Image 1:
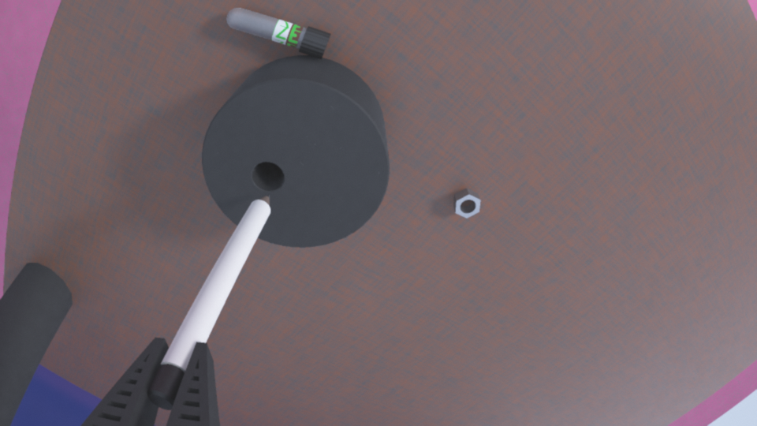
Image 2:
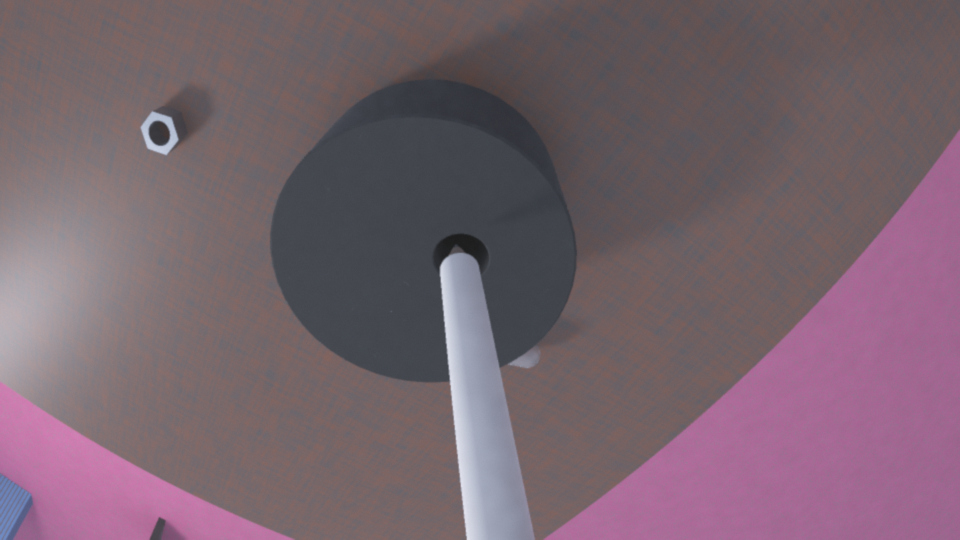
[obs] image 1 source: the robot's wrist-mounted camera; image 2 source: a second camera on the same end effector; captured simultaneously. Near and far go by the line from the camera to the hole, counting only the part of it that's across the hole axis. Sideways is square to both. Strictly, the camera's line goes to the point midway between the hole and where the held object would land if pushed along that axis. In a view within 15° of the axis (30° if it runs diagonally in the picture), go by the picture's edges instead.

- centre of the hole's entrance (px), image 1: [267, 177]
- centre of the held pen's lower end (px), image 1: [268, 195]
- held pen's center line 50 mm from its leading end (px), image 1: [233, 257]
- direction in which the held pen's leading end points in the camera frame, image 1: [0.07, -0.53, 0.84]
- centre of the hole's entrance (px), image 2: [461, 258]
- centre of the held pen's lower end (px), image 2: [456, 246]
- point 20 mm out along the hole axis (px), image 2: [458, 296]
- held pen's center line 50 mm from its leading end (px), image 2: [473, 363]
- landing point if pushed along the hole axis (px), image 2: [457, 237]
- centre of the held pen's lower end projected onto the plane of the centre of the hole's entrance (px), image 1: [270, 189]

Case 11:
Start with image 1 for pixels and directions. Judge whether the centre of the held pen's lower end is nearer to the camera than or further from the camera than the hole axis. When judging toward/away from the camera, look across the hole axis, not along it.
further

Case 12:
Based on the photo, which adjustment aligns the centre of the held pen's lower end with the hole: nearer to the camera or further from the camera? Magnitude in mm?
nearer, 7 mm
